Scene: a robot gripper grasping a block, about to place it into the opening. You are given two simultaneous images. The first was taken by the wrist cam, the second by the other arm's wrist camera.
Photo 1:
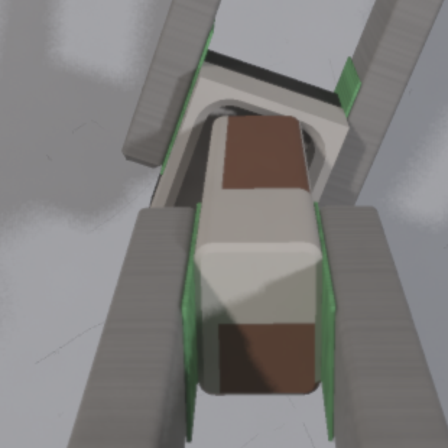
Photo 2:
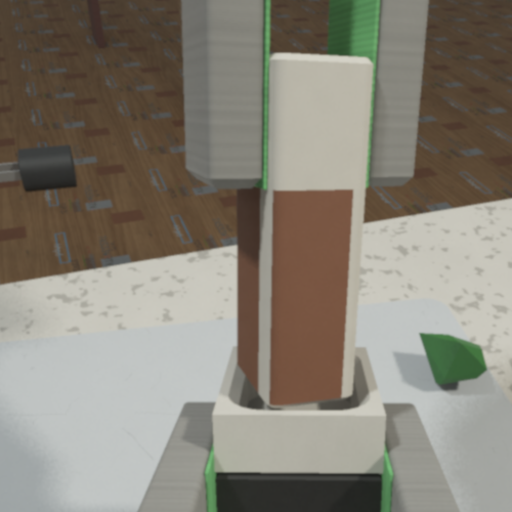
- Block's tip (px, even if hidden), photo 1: (257, 171)
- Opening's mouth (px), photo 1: (243, 185)
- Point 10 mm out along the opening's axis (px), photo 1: (243, 206)
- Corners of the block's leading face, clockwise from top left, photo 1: (217, 119), (296, 118), (295, 221), (219, 221)
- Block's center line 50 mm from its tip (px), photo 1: (258, 290)
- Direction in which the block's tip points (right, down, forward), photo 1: [0.01, -0.28, 0.96]
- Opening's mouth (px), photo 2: (299, 376)
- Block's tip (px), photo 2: (291, 381)
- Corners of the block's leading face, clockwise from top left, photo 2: (239, 365), (308, 358), (349, 398), (271, 409)
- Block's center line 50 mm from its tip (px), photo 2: (299, 119)
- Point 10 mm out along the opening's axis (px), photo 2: (299, 330)
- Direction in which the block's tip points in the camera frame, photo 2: [-0.02, 0.94, 0.34]
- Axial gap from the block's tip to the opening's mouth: 0.6 mm
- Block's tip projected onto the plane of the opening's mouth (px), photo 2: (291, 383)
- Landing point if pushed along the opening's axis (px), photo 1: (257, 169)

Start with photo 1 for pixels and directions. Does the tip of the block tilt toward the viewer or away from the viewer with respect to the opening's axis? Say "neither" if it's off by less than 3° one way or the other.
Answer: neither

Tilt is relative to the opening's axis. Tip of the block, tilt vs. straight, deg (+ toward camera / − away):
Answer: -2°

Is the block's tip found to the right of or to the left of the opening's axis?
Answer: Right

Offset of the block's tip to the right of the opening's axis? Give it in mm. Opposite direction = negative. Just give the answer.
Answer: 2.9

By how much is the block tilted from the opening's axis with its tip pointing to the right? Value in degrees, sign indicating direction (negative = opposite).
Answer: 1

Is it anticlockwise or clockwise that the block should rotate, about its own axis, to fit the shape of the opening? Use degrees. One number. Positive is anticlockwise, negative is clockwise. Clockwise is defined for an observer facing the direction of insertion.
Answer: -20

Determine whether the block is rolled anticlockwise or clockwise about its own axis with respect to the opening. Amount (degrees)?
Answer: Anticlockwise, 20°

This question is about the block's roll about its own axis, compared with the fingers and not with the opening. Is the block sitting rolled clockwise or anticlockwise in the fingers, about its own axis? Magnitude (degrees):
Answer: 0°

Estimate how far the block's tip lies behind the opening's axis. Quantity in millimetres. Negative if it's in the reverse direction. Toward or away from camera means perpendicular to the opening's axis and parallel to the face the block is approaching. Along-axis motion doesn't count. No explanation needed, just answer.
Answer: -3.3

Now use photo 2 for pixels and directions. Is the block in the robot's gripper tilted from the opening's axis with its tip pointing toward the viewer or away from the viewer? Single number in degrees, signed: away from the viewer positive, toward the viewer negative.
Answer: 1

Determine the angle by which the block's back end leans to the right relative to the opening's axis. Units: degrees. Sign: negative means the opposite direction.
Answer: 1
